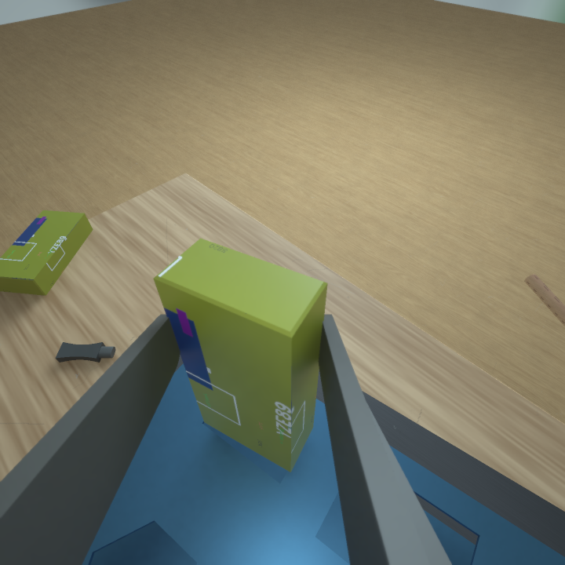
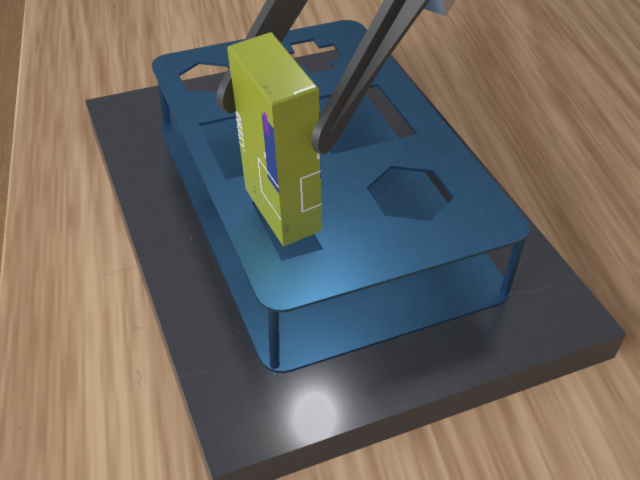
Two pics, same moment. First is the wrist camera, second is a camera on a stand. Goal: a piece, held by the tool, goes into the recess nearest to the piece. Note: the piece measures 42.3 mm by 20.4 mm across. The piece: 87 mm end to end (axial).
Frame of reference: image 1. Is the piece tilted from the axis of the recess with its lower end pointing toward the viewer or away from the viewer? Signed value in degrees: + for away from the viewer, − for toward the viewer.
-5

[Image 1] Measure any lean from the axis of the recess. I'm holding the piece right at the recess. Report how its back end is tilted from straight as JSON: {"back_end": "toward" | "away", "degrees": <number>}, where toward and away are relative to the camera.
{"back_end": "away", "degrees": 5}

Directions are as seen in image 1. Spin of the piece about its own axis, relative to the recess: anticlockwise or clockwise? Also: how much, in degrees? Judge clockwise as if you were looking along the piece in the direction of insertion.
Anticlockwise, 6 degrees

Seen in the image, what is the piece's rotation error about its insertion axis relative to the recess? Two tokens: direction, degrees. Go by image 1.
anticlockwise 6

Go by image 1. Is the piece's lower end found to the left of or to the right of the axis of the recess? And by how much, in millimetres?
Right, 2 mm

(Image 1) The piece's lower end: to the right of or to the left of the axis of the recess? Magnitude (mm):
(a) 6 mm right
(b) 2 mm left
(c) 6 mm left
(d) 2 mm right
d

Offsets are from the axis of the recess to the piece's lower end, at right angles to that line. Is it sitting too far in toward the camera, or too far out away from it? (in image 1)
Too far in toward the camera

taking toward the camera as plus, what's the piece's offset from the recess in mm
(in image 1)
+1 mm

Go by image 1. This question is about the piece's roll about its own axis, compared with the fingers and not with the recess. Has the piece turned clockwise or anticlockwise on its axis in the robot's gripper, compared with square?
Clockwise
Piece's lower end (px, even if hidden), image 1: (258, 425)
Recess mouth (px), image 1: (254, 430)
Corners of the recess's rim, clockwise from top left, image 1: (232, 386), (307, 438), (280, 483), (202, 423)
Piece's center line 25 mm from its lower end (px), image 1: (254, 396)
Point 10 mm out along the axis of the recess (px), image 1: (252, 422)
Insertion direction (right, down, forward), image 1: [0.00, 0.66, 0.75]
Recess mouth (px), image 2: (286, 225)
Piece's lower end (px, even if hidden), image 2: (282, 210)
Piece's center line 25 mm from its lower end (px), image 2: (280, 174)
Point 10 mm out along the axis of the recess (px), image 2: (286, 210)
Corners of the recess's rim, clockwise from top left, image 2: (251, 202), (291, 192), (323, 249), (281, 260)
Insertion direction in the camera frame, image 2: [-0.02, 0.69, 0.72]
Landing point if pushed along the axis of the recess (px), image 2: (283, 222)
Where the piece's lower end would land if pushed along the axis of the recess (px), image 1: (259, 432)
